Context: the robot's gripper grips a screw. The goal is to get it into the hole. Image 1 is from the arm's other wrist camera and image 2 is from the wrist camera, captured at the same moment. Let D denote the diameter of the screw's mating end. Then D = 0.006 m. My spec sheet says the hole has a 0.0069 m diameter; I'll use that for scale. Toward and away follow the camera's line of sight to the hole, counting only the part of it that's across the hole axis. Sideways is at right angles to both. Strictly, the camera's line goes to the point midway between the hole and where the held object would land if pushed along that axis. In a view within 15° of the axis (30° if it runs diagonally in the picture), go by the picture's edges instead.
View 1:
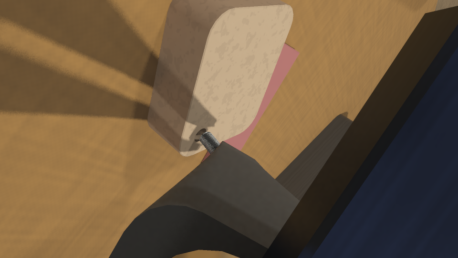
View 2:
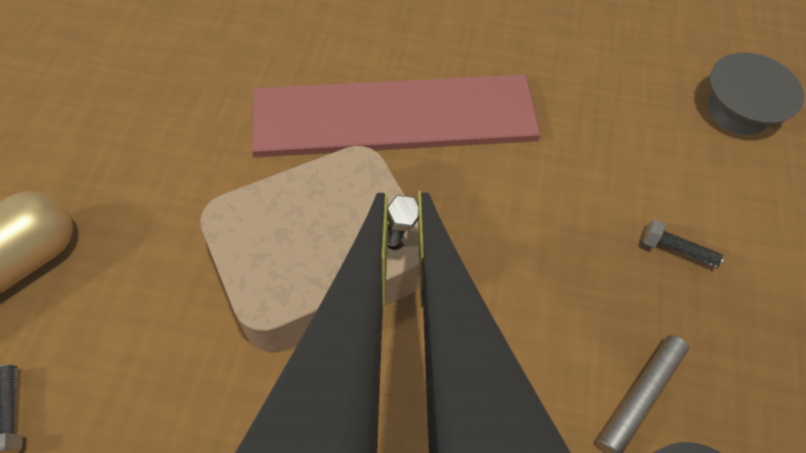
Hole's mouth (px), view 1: (200, 135)
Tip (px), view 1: (205, 136)
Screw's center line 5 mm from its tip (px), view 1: (211, 144)
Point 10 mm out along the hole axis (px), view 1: (216, 148)
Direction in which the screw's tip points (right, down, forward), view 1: [-0.54, -0.61, 0.58]
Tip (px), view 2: (392, 237)
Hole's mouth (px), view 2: (394, 240)
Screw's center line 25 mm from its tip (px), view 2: (403, 212)
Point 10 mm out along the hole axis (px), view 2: (395, 225)
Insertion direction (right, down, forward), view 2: [-0.03, 0.49, 0.87]
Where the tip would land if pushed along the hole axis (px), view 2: (392, 240)
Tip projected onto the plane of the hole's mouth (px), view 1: (201, 133)
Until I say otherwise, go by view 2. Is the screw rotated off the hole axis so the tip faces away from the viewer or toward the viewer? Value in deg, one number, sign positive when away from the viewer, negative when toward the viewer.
12
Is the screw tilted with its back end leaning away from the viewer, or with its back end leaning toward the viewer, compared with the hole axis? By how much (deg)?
Toward, 12°
